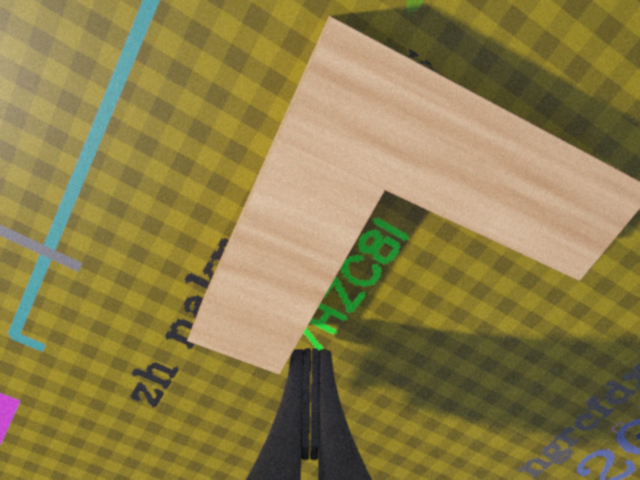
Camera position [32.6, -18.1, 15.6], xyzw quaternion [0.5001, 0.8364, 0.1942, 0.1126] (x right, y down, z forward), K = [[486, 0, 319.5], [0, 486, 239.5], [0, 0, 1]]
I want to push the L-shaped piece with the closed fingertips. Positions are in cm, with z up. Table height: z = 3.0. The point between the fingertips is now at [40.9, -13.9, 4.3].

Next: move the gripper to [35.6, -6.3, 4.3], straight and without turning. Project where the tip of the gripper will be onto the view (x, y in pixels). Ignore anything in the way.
[635, 325]

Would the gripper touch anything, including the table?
No

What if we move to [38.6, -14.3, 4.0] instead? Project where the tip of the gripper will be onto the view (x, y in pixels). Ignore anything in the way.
[336, 288]
